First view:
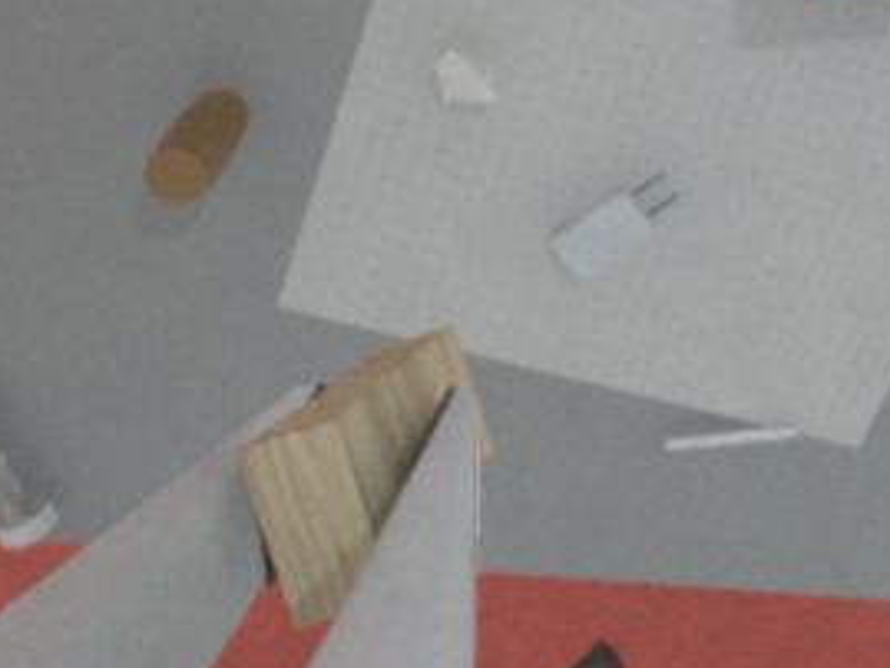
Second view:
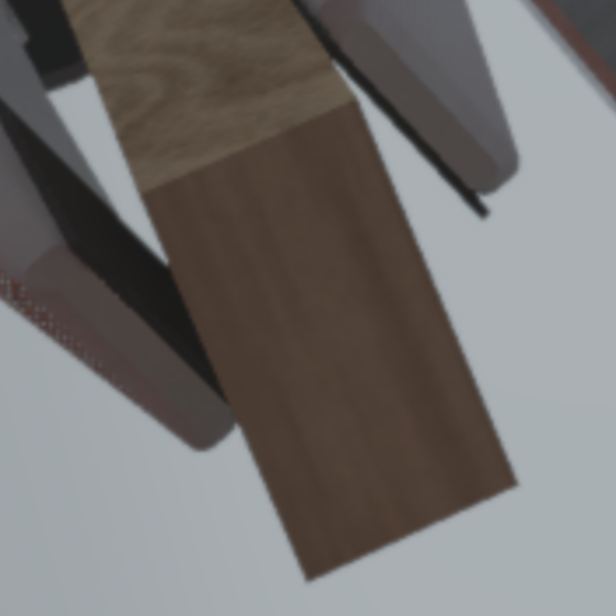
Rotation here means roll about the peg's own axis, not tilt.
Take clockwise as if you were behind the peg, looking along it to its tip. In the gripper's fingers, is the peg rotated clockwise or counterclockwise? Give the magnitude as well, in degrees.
19° counterclockwise

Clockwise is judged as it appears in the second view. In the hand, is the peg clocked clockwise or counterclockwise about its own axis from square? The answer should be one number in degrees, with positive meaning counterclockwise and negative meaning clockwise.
-19

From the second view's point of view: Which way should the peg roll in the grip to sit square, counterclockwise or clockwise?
Counterclockwise
